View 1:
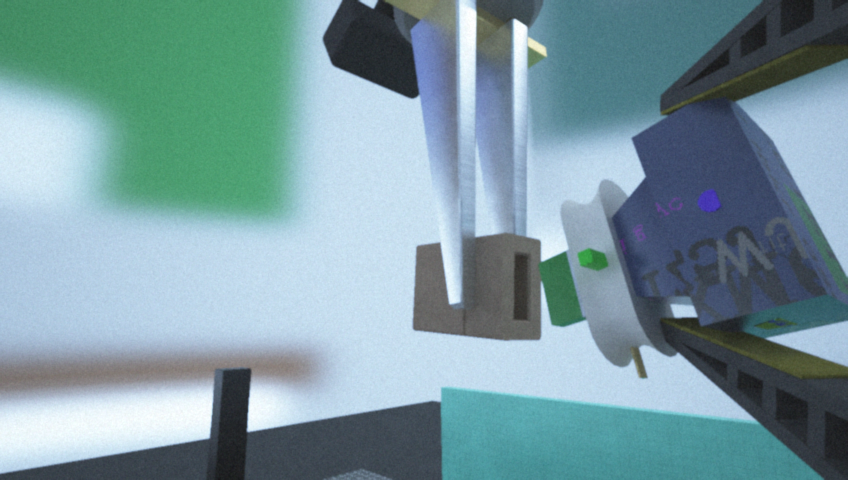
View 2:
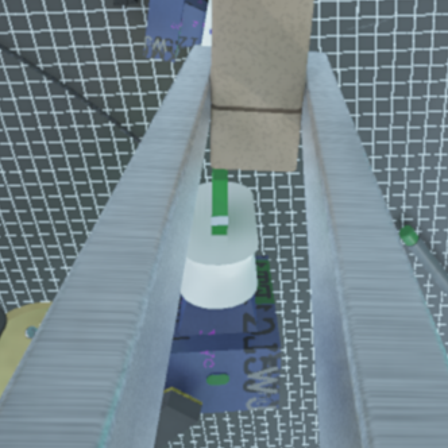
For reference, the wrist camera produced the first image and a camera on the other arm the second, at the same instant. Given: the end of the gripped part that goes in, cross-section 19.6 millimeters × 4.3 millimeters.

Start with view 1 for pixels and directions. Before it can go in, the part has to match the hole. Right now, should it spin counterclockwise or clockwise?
counterclockwise

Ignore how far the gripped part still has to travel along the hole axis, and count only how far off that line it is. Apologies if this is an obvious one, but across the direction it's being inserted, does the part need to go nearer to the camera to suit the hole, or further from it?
further

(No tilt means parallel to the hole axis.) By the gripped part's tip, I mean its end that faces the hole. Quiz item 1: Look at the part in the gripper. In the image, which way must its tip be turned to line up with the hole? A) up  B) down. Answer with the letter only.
A

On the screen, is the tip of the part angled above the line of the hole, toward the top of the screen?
No

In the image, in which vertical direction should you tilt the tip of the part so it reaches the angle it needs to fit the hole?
Up

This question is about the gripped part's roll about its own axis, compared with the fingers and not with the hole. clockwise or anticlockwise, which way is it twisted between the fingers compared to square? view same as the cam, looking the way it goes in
clockwise

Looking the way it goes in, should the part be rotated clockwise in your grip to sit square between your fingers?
No

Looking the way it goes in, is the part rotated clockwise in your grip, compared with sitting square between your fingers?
Yes

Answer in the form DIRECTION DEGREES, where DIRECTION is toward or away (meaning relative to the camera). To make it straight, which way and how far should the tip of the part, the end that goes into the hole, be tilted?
away 3

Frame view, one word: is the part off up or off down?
down
